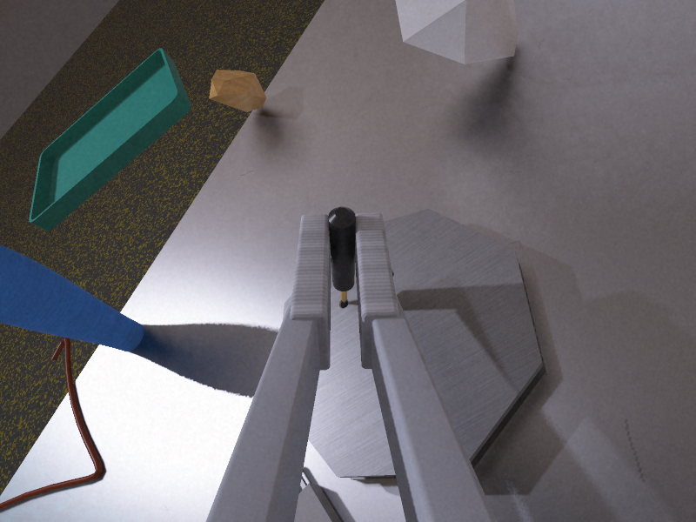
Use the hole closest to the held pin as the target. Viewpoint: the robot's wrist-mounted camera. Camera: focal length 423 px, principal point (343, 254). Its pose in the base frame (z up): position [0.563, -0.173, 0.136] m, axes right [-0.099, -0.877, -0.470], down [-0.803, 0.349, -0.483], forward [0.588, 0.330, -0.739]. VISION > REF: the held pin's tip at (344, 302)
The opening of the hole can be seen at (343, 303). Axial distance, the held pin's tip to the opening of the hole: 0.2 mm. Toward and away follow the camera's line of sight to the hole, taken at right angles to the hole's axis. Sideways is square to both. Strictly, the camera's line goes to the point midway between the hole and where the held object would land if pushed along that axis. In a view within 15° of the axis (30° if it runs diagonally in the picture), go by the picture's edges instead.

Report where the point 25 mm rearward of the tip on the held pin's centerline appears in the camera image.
(343, 266)
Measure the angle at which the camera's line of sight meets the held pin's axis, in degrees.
27.7
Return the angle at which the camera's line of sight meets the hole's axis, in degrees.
37.9
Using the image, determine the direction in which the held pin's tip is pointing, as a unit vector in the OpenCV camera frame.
[0.01, 0.56, 0.83]
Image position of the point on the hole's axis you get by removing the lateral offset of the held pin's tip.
(343, 303)
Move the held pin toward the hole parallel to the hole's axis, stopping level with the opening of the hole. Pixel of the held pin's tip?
(344, 303)
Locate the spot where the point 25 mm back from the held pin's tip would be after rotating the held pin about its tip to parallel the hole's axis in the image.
(307, 272)
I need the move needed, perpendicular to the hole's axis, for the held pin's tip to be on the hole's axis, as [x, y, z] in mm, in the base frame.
[-0.1, 0.3, 0.0]
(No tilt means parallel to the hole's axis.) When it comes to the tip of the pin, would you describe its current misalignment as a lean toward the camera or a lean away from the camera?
Away
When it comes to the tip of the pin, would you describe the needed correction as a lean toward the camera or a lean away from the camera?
Toward
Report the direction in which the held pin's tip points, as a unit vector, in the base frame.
[0.03, 0.46, -0.89]
